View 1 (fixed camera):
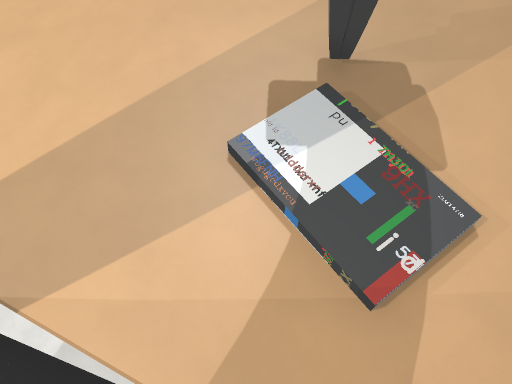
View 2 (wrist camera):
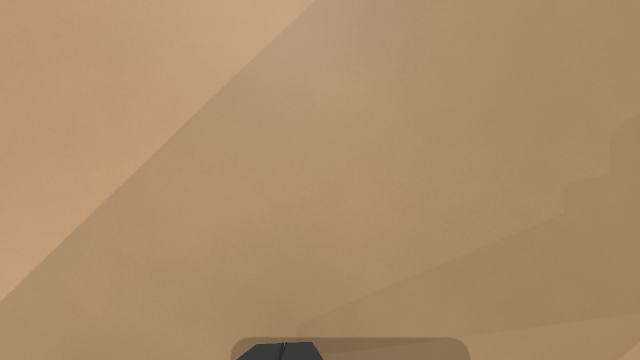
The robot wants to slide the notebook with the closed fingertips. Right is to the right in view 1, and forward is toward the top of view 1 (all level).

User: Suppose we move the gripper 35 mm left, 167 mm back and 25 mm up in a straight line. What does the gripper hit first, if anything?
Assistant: The notebook
